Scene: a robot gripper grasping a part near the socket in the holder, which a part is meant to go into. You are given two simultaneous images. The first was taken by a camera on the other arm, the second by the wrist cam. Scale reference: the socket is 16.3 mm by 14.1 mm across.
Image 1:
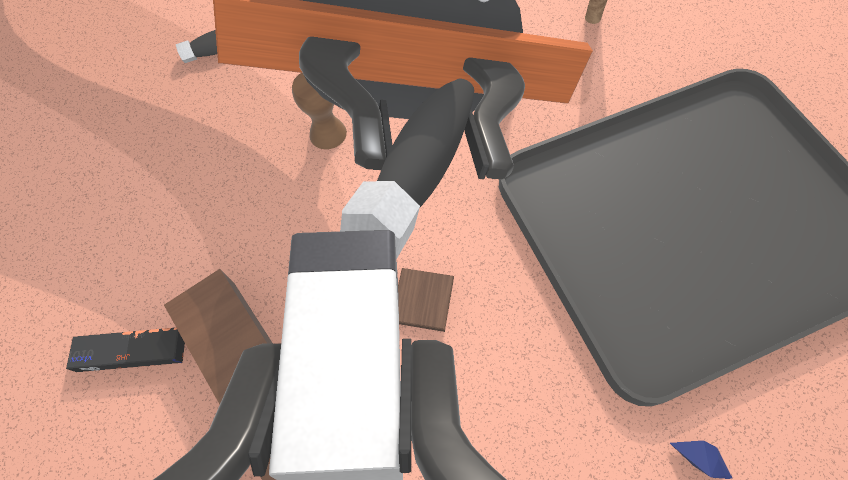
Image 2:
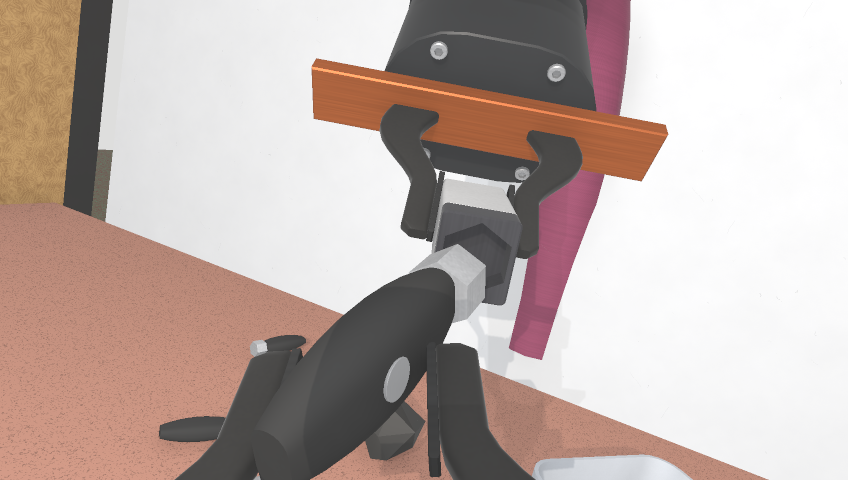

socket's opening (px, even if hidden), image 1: (349, 258)
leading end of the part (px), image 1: (368, 237)
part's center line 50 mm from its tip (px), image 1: (456, 102)
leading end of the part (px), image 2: (458, 274)
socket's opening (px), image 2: (474, 259)
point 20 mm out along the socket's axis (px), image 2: (481, 297)
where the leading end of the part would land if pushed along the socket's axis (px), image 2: (457, 265)
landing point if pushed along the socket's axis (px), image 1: (368, 263)

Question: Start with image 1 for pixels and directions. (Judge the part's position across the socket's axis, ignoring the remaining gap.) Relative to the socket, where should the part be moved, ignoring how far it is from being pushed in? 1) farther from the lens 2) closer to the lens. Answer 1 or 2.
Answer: 2

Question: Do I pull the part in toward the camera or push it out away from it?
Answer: Pull it in toward the camera, 1.5 mm.

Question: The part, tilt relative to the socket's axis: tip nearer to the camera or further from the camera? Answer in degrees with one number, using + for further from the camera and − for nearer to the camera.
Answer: -9

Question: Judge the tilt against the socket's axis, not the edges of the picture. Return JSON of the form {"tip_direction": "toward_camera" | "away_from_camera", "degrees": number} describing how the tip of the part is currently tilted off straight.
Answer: {"tip_direction": "toward_camera", "degrees": 9}

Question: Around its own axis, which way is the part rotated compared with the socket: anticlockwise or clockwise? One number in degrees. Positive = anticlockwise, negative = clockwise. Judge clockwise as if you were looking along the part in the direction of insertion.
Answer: 9

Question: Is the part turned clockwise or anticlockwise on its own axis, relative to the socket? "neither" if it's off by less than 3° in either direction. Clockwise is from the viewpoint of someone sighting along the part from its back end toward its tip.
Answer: anticlockwise

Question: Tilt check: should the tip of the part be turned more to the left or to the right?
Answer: right

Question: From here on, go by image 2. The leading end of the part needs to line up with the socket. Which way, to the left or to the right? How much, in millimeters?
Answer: right, 3.7 mm

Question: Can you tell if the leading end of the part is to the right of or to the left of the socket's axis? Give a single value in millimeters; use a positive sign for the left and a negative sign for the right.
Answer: 3.7

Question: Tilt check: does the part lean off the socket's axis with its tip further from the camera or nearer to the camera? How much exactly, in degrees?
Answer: nearer, 4°

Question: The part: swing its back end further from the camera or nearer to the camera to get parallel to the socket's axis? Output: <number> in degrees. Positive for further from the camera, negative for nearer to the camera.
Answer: -4
